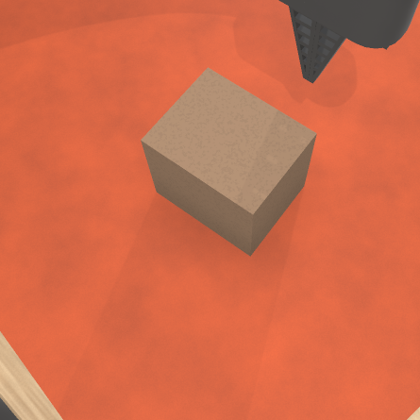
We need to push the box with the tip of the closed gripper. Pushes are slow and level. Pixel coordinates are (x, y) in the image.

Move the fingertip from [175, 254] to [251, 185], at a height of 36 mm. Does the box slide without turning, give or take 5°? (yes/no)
no
